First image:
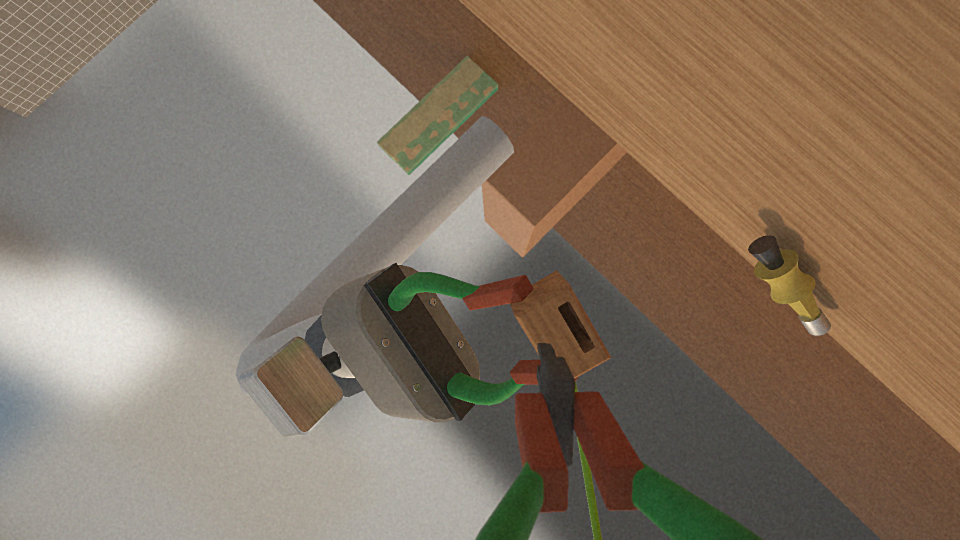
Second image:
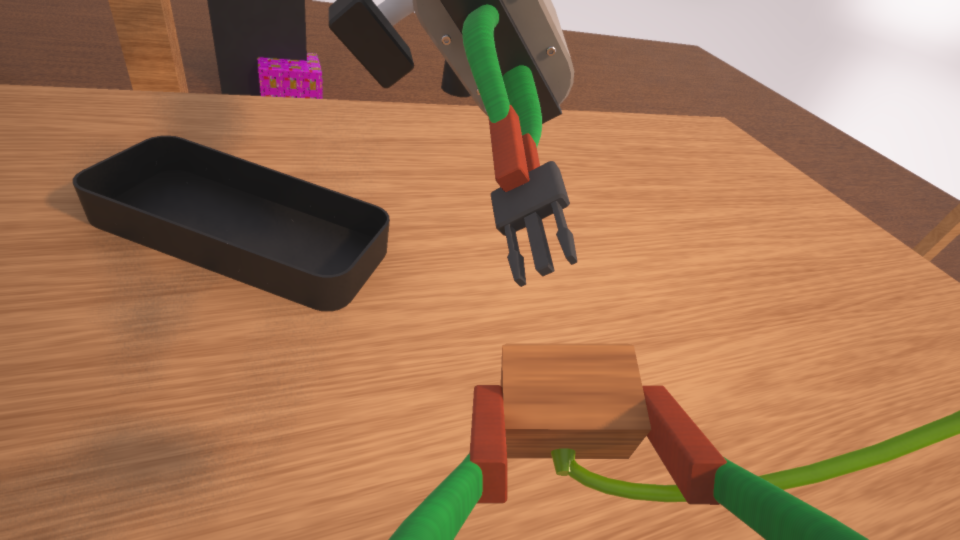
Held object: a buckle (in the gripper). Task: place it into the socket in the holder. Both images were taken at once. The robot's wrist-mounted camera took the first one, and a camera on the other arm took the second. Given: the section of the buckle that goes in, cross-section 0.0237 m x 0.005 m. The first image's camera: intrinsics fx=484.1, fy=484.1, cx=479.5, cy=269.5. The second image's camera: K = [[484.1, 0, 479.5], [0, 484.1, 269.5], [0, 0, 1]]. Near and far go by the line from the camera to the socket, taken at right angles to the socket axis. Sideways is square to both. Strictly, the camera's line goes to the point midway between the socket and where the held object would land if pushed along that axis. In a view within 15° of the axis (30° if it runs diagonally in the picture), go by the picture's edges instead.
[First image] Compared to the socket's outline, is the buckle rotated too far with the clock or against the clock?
with
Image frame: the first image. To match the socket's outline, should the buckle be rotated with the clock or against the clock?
against
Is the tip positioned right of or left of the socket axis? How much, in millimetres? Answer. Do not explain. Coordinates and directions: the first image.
left, 19.7 mm
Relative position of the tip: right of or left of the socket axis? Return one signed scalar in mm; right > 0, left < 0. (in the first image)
-19.7
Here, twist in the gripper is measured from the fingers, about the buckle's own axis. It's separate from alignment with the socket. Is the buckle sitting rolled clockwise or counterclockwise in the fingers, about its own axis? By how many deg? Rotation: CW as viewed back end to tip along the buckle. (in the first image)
clockwise, 1 degree
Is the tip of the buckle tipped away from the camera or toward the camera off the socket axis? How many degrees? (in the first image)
away, 7 degrees
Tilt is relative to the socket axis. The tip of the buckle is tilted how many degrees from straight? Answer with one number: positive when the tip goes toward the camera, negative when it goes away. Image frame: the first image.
-7°
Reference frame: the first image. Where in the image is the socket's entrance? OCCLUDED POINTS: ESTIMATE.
(576, 327)
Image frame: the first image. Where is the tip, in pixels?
(543, 371)
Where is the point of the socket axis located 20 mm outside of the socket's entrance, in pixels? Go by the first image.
(589, 345)
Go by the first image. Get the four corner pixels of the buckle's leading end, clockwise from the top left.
(537, 343), (551, 343), (549, 399), (535, 398)
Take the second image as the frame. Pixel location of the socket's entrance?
(555, 370)
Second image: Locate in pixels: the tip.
(545, 271)
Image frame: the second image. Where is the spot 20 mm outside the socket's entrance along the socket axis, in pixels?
(550, 318)
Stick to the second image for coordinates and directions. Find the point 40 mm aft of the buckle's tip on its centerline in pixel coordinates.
(525, 186)
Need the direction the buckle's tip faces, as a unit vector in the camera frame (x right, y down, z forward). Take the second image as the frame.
[0.11, 0.80, -0.59]
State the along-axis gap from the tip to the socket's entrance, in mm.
25.8 mm
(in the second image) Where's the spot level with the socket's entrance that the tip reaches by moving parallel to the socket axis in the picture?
(551, 341)
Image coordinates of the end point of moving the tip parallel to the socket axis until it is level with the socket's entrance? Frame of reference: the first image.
(532, 344)
